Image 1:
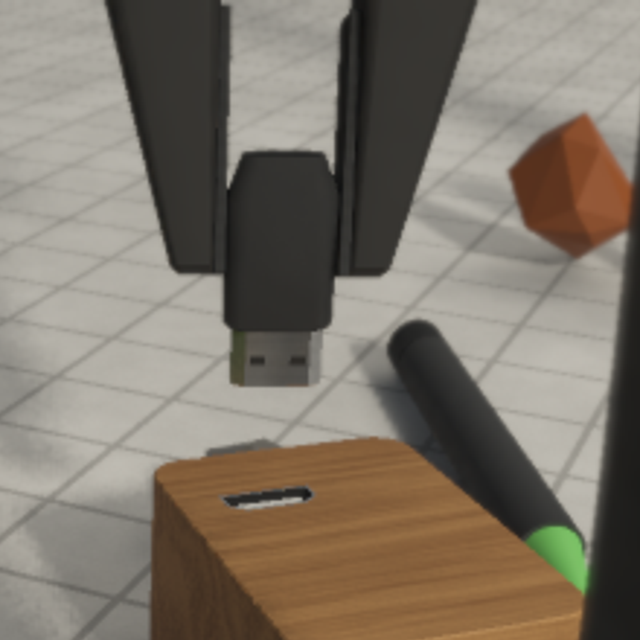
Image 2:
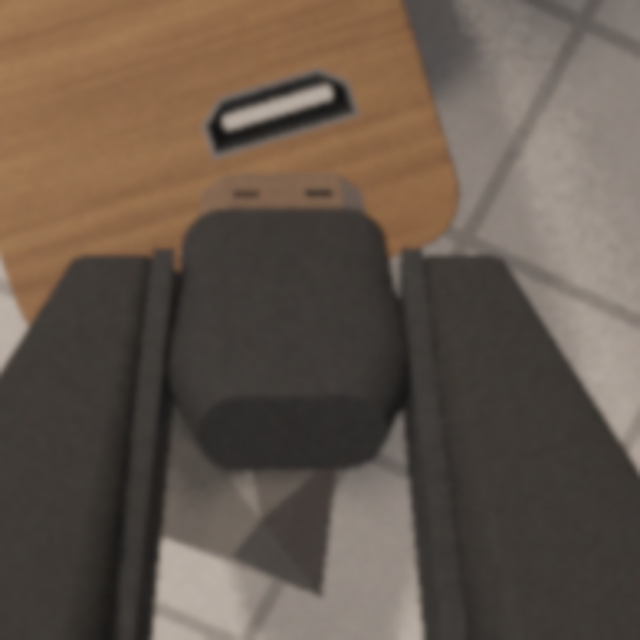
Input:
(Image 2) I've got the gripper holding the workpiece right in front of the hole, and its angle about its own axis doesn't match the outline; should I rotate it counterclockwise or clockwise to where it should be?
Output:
Rotate it 17° counterclockwise.
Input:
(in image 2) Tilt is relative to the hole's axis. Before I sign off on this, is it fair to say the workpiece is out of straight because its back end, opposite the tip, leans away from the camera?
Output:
Yes
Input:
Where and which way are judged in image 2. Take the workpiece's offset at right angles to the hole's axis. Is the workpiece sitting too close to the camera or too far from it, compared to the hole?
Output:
Too far
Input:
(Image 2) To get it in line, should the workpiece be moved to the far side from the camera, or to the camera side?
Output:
To the camera side, 1.2 mm.
